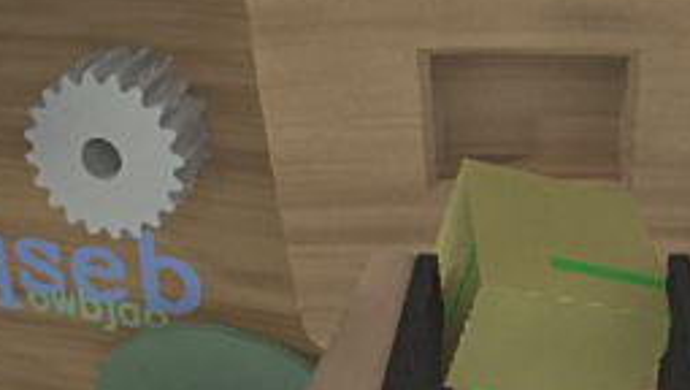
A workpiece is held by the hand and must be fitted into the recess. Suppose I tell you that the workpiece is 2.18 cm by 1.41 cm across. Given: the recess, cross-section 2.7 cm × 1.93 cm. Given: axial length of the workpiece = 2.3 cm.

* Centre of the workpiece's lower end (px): [531, 223]
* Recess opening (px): [528, 122]
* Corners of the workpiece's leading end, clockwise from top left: [463, 157], [632, 196], [591, 282], [432, 252]
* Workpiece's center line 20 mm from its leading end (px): [557, 331]
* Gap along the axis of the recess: 17.5 mm
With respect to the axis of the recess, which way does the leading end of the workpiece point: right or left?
Left
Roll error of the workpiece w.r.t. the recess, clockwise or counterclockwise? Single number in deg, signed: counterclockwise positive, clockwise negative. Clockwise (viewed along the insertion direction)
-19
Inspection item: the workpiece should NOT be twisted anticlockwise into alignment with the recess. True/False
False
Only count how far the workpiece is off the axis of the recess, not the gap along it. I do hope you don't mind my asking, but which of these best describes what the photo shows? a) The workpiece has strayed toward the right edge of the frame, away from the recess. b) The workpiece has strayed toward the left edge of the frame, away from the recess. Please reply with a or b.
a
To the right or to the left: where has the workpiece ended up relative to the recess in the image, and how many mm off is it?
To the right, 1.5 mm
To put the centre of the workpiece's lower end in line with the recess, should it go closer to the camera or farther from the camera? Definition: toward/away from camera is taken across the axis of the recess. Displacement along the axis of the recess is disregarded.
Closer
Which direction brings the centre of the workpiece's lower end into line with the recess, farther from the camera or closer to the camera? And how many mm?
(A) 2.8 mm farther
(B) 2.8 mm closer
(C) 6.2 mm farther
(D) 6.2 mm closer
D
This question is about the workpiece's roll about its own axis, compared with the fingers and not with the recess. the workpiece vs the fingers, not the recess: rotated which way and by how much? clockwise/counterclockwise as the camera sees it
clockwise, 21°
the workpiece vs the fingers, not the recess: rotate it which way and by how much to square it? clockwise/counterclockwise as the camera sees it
counterclockwise, 21°
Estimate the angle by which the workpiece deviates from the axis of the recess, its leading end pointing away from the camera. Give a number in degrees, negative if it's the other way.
-5
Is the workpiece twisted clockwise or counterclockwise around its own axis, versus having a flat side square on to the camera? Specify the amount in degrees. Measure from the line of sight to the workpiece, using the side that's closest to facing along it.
Clockwise, 30 degrees
